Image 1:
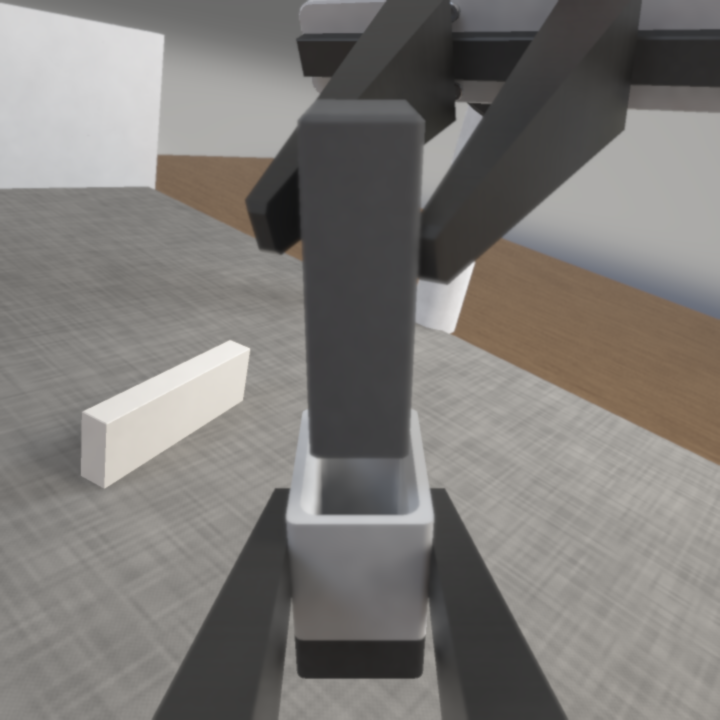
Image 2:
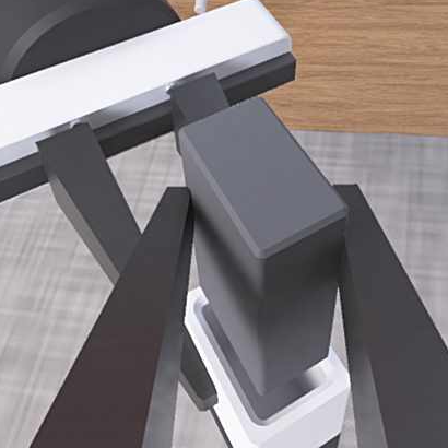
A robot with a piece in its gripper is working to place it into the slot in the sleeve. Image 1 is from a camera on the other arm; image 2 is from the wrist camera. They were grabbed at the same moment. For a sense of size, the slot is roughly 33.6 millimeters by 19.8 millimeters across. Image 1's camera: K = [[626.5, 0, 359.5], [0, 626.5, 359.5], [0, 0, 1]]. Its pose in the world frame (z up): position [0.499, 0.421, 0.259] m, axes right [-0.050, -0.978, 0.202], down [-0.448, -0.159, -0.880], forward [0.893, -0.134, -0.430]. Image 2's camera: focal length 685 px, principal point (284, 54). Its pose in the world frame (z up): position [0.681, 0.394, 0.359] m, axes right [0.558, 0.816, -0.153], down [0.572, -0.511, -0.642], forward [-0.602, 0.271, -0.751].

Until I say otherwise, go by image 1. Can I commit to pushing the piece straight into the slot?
Yes. It's lined up and straight, so push it straight in.
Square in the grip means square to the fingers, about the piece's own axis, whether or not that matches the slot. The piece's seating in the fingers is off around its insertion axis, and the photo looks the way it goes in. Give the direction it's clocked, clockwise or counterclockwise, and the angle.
counterclockwise, 29°
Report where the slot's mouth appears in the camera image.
(360, 458)
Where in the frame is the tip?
(359, 416)
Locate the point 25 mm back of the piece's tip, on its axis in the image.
(359, 306)
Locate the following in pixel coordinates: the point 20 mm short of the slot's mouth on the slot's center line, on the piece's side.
(360, 378)
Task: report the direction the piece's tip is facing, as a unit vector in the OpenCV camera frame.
[0.00, 0.90, 0.44]
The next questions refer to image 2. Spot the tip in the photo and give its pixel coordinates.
(261, 319)
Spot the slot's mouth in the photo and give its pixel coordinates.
(261, 339)
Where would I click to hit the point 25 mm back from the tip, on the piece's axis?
(261, 267)
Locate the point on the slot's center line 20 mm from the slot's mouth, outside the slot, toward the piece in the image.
(261, 301)
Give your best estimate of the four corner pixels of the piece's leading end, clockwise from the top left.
(202, 285), (260, 254), (325, 355), (262, 394)
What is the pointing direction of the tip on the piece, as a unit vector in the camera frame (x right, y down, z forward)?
[-0.02, 0.73, 0.69]
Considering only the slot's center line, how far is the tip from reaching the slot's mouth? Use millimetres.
10.9 mm
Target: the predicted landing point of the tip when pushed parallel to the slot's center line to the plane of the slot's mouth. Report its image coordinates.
(262, 338)
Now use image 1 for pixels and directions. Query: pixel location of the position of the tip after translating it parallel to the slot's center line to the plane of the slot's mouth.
(359, 458)
